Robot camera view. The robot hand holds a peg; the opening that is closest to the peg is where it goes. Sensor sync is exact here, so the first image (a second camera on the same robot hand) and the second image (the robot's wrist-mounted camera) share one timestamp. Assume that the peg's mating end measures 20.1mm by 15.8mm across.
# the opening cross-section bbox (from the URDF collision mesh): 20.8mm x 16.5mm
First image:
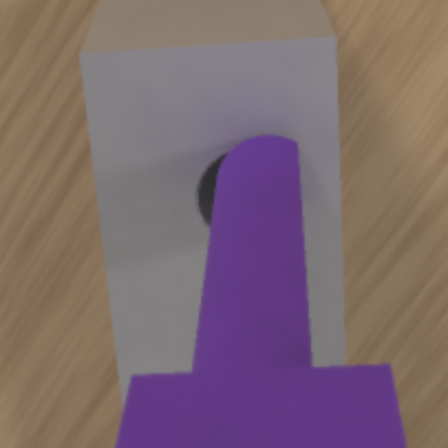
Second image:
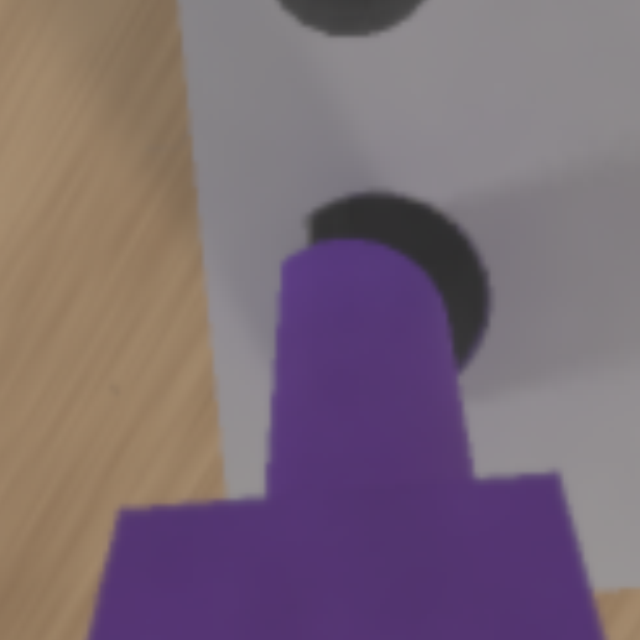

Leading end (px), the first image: (269, 183)
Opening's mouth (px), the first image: (252, 198)
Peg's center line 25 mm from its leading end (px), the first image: (269, 249)
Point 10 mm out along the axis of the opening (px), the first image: (255, 223)
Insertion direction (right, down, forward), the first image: [-0.06, -0.32, 0.95]
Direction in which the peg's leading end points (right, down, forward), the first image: [0.00, -0.30, 0.95]
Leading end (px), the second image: (347, 337)
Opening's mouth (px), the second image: (379, 299)
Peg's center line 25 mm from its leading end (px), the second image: (349, 425)
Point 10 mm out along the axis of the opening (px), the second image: (374, 328)
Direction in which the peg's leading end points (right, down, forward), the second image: [-0.01, -0.19, 0.98]
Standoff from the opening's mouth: 1.1 mm
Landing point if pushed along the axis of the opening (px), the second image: (348, 334)
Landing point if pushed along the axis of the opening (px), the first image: (269, 181)
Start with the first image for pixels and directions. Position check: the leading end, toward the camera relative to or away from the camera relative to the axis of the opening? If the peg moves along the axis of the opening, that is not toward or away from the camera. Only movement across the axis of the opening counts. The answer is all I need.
Toward
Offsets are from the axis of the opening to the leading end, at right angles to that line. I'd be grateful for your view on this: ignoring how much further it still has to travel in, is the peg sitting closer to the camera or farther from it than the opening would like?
closer
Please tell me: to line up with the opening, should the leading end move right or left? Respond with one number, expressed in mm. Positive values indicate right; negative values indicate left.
-3.6
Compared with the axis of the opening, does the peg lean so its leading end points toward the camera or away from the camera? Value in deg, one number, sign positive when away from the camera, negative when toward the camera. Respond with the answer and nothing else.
1
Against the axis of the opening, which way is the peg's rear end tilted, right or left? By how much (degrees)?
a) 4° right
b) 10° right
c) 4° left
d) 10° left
c
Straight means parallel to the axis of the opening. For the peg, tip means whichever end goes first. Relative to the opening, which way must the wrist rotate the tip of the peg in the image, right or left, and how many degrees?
Left, 4 degrees
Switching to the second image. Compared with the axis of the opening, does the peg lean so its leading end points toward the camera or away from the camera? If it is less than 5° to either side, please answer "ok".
ok
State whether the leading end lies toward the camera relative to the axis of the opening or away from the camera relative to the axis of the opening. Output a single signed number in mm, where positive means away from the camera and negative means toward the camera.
4.1
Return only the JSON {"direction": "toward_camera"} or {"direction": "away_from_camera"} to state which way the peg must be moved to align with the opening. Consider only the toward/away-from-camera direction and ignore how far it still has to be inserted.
{"direction": "toward_camera"}
